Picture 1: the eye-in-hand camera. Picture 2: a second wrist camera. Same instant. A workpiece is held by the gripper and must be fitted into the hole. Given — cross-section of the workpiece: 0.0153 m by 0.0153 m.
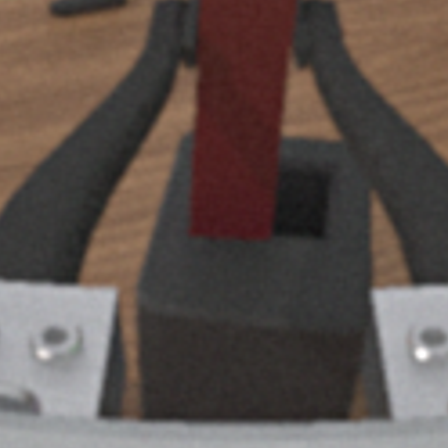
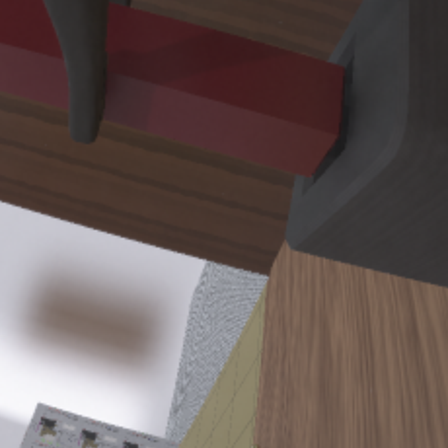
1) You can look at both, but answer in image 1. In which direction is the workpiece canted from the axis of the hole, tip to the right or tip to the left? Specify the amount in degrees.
left, 1.0°
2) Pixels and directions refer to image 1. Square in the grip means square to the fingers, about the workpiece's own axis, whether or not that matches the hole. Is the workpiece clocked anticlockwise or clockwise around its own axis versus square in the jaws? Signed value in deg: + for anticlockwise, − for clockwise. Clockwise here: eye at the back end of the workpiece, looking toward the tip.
0.0
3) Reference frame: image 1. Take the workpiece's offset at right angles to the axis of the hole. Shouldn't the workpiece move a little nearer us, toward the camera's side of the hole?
No
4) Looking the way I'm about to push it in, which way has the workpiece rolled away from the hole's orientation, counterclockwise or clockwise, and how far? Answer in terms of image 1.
Counterclockwise, 6.0°.
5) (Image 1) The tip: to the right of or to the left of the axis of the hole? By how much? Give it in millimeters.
left, 9 mm
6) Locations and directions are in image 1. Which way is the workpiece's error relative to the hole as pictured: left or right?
Left
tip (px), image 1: (229, 215)
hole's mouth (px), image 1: (277, 193)
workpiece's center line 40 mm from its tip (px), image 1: (243, 39)
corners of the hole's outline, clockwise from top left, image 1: (228, 156), (333, 166), (331, 235), (214, 223)
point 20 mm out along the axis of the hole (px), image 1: (284, 116)
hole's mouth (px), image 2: (329, 117)
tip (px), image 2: (330, 124)
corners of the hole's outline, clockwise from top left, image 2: (352, 42), (343, 143), (304, 188), (317, 97)
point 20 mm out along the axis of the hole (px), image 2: (238, 92)
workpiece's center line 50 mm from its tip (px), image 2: (71, 52)
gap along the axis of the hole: 3 mm
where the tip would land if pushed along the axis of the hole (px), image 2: (346, 128)
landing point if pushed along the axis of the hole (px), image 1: (228, 227)
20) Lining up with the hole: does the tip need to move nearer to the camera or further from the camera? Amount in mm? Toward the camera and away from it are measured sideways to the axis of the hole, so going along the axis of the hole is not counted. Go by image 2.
further, 15 mm
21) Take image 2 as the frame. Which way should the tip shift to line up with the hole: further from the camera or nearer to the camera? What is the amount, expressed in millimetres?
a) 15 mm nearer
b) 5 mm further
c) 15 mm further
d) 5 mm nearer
c
